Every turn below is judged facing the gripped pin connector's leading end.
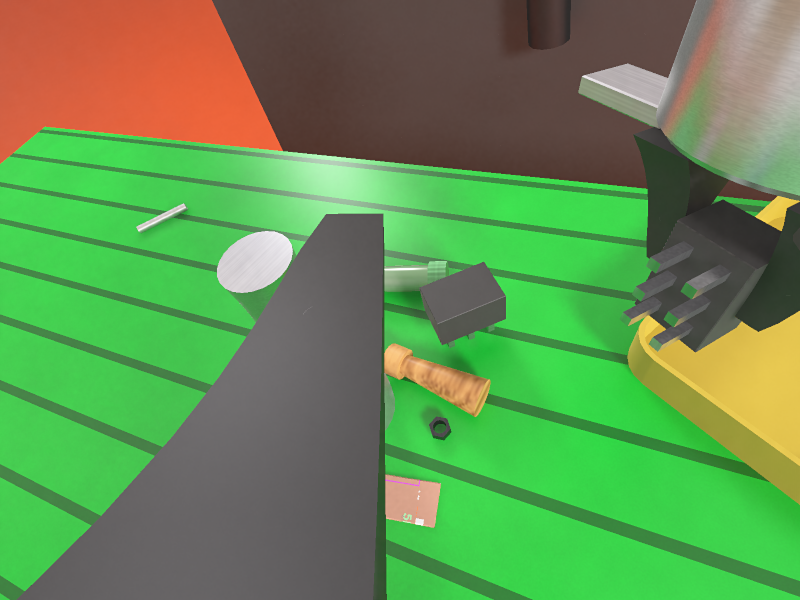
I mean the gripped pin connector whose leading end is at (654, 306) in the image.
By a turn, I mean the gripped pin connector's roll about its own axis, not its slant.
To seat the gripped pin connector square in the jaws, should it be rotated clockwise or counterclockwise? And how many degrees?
Counterclockwise, 2 degrees
